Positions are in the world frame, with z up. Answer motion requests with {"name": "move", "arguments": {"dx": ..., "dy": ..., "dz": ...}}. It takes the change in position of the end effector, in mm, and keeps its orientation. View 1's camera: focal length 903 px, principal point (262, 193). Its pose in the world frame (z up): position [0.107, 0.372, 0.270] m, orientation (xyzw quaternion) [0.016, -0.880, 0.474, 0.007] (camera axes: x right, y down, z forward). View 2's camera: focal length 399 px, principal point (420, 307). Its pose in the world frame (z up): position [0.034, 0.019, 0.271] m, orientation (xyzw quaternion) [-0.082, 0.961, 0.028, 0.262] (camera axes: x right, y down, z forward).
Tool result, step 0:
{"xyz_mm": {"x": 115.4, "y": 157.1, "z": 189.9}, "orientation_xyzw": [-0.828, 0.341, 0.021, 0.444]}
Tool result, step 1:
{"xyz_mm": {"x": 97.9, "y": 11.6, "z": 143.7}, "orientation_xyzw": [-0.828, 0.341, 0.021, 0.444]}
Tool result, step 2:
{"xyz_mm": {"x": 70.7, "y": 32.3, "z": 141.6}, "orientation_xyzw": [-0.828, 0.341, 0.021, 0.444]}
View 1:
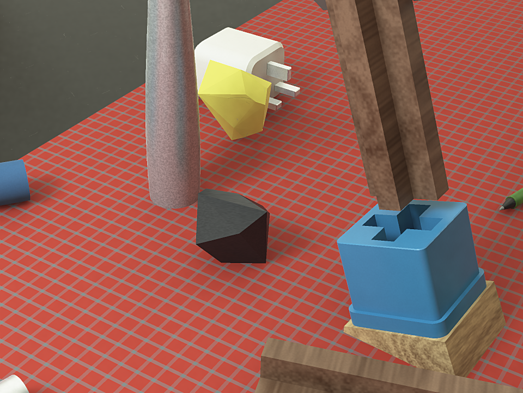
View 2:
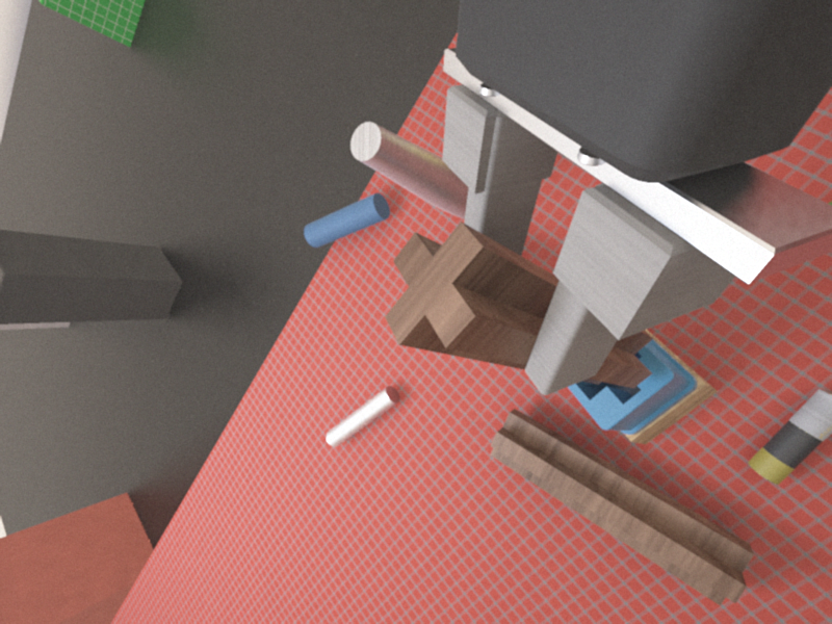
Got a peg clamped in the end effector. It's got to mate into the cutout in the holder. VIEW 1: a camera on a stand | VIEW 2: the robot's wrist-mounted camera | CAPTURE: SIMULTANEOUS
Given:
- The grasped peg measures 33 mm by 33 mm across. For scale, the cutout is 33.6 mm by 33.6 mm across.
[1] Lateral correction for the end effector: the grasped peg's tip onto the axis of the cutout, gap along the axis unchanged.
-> {"name": "move", "arguments": {"dx": 5.8, "dy": 8.8, "dz": 0.1}}

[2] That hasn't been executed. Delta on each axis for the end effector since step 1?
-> {"x": -27.2, "y": 20.7, "z": -2.1}

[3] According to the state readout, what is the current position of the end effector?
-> {"x": 70.7, "y": 32.3, "z": 141.6}
